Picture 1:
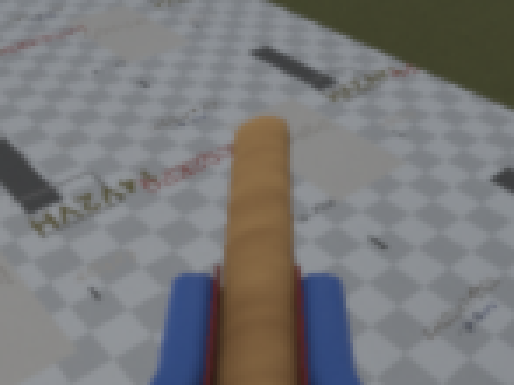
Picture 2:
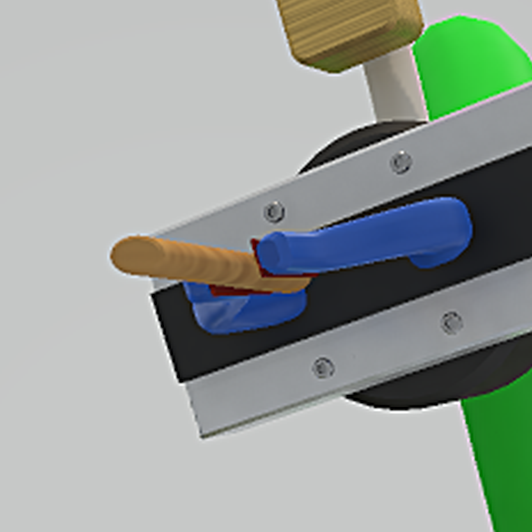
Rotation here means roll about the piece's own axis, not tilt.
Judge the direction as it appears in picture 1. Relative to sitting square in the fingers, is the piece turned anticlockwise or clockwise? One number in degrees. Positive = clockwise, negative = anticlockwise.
-19

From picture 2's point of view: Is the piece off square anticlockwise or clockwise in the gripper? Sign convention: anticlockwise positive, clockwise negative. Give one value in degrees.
-19
